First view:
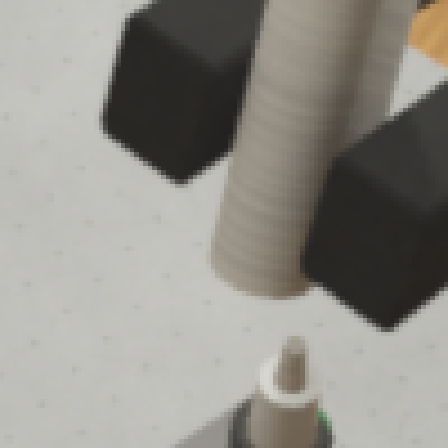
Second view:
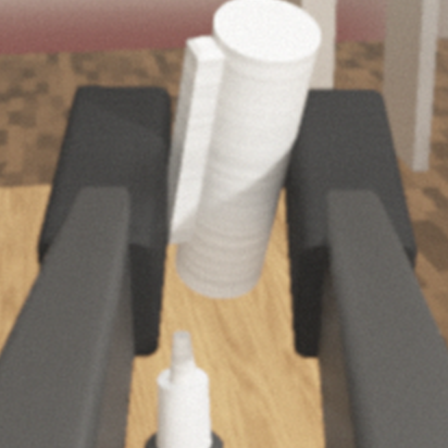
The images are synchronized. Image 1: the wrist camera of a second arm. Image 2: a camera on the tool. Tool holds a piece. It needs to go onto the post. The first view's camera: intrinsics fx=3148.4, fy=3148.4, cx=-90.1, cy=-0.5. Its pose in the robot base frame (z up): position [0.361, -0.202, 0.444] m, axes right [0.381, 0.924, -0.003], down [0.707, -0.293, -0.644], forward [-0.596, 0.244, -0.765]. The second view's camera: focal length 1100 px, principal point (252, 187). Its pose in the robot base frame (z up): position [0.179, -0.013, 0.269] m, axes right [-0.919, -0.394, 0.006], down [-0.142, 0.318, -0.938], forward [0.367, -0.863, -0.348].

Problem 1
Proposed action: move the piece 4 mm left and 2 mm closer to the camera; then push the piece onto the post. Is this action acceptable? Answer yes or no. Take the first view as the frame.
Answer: No. That move goes the wrong way. Tilt the piece's upper end 4.5° left and 24.1° closer to the camera, pivoting on its lower end. Shift the piece 4 mm right and 2 mm closer to the camera. Then push it straight on.
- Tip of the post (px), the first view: (295, 344)
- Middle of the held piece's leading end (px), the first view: (262, 270)
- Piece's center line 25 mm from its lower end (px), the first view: (323, 18)
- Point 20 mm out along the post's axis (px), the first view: (317, 211)
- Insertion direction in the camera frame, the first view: [0.00, 0.64, 0.77]
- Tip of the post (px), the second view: (181, 335)
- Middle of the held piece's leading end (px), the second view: (217, 266)
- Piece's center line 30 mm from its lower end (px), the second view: (263, 49)
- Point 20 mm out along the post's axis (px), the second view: (178, 167)
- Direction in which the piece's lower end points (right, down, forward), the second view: [-0.16, 0.72, 0.68]
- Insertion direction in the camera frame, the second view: [-0.01, 0.94, 0.35]
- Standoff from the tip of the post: 8 mm
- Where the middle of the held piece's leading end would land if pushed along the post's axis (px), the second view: (218, 331)
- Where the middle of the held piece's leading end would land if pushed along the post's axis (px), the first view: (254, 323)
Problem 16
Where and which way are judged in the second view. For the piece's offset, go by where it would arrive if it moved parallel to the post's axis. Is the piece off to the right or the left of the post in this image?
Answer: The right
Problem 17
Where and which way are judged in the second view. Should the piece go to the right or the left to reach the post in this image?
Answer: The left
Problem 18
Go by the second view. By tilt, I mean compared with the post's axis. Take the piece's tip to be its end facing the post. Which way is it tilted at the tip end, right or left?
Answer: left
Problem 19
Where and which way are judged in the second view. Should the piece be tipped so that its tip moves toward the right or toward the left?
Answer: Its tip should move toward the right.
